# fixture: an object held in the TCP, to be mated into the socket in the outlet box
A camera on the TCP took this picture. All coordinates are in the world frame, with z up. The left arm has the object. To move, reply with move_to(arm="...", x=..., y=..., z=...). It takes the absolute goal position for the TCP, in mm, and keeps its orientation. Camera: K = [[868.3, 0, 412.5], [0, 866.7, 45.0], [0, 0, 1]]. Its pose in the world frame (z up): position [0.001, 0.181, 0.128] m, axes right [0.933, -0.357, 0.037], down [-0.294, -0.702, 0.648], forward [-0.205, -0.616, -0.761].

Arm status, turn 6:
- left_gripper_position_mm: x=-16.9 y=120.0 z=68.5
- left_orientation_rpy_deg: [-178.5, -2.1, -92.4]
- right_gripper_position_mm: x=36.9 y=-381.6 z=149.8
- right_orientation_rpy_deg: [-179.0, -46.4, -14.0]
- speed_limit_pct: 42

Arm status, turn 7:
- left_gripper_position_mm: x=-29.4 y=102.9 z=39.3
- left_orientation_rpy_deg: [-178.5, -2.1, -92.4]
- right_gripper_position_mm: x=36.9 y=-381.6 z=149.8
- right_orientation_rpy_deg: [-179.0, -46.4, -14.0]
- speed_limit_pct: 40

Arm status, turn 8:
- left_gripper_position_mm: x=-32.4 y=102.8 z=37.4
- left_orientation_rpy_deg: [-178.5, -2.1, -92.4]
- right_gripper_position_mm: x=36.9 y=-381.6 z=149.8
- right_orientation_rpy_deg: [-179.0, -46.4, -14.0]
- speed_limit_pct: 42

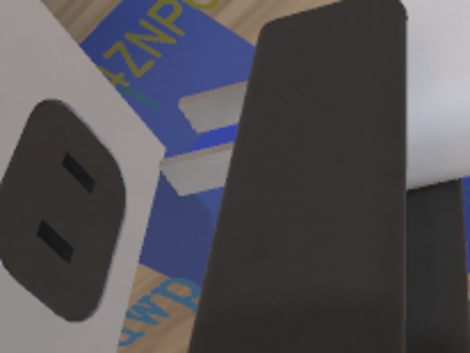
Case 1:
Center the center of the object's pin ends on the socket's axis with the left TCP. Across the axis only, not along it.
move_to(arm="left", x=-32.4, y=103.0, z=43.1)
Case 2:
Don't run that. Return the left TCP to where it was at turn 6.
move_to(arm="left", x=-16.9, y=120.0, z=68.5)
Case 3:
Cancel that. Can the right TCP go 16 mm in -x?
move_to(arm="right", x=20.9, y=-381.6, z=149.8)
